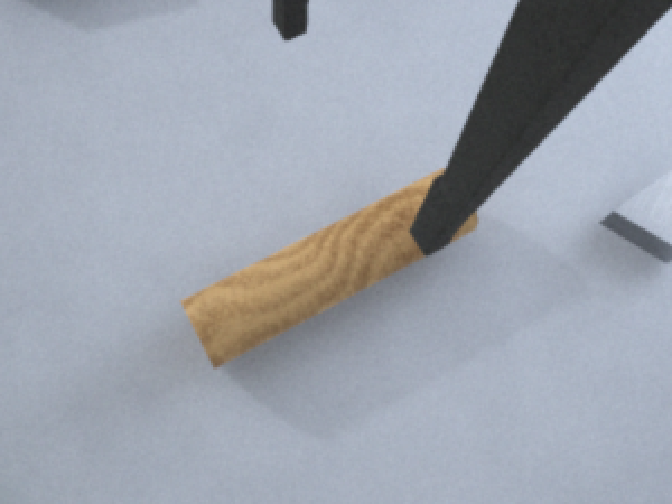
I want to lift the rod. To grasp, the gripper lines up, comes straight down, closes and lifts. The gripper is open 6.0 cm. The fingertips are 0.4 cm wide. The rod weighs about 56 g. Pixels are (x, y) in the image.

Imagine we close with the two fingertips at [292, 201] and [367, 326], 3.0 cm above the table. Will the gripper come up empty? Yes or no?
Yes
